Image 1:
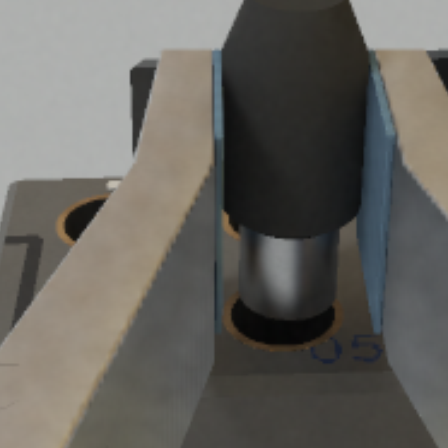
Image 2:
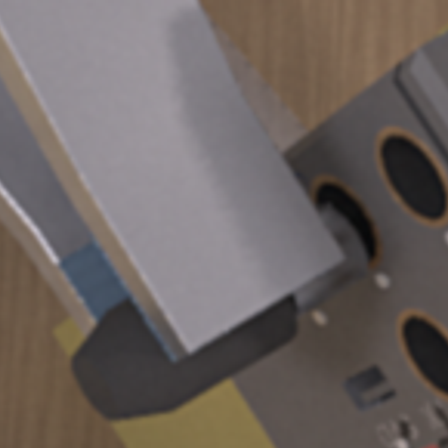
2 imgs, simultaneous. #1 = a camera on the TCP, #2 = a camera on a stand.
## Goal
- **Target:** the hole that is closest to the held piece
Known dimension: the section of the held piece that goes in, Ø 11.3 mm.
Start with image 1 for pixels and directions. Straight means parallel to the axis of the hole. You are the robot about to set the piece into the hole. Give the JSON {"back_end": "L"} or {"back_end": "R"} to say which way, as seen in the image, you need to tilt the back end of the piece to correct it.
{"back_end": "L"}

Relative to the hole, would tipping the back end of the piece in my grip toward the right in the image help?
No

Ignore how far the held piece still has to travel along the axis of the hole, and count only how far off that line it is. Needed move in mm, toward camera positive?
1.7 mm

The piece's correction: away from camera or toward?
Toward the camera.
